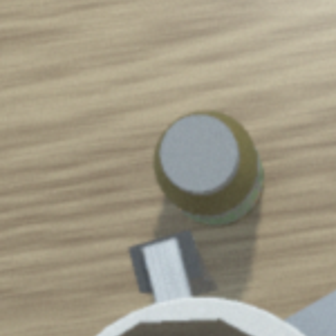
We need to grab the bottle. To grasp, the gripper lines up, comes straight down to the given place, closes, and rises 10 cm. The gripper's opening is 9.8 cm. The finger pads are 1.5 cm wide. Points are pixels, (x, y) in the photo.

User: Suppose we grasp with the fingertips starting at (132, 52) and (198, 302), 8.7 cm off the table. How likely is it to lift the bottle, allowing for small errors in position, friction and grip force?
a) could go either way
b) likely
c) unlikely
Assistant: a
